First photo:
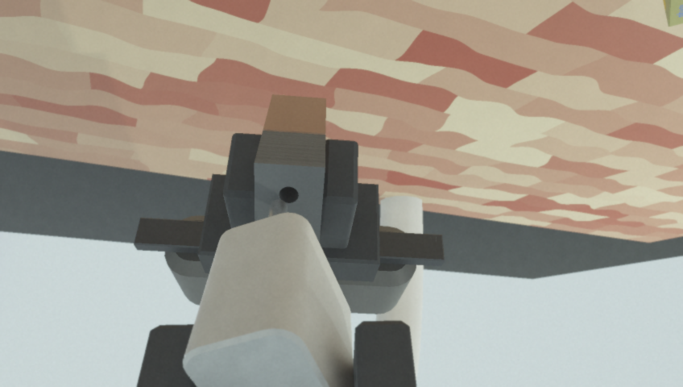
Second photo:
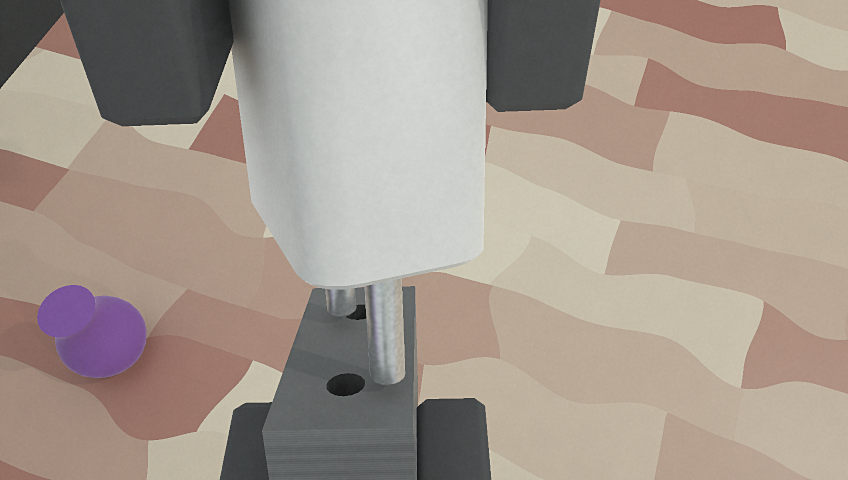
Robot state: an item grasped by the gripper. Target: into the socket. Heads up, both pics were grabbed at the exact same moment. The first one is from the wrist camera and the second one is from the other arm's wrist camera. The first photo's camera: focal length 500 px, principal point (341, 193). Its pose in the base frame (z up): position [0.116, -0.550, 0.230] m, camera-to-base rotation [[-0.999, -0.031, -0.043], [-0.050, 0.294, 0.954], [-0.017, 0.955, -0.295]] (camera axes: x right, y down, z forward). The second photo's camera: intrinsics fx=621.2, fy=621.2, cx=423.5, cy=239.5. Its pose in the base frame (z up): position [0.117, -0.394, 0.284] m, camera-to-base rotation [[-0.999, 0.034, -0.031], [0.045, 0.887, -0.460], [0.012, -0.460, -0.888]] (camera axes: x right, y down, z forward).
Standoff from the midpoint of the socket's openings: 1.4 mm
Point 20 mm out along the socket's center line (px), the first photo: (281, 277)
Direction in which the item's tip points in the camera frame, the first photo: [-0.02, -0.53, 0.84]
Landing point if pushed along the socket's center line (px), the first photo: (293, 230)
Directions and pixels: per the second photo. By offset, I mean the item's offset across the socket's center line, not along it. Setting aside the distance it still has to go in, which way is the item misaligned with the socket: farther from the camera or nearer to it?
Nearer
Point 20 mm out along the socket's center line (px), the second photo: (343, 210)
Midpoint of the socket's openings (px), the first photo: (287, 225)
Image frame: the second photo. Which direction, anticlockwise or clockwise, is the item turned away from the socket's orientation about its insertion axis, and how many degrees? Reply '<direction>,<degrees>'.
anticlockwise,24
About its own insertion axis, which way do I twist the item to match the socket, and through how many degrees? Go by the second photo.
Clockwise, through 24 degrees.
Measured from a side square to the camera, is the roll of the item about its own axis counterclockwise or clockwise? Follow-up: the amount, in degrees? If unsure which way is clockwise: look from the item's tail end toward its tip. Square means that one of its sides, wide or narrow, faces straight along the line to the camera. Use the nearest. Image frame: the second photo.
17 degrees counterclockwise
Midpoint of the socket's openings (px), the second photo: (353, 344)
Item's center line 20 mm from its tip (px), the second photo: (353, 203)
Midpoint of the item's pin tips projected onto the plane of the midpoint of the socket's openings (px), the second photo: (363, 350)
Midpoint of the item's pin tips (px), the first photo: (293, 234)
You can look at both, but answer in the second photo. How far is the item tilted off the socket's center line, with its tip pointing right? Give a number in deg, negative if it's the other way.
0
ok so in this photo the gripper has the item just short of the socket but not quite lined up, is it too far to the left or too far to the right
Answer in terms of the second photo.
too far to the right
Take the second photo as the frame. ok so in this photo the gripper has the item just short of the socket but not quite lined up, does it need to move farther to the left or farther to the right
farther to the left
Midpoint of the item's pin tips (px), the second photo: (362, 341)
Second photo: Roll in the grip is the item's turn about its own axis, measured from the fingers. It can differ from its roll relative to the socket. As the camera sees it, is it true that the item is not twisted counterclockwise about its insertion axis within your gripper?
No
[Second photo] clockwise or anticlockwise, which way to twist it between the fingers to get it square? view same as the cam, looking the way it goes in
clockwise
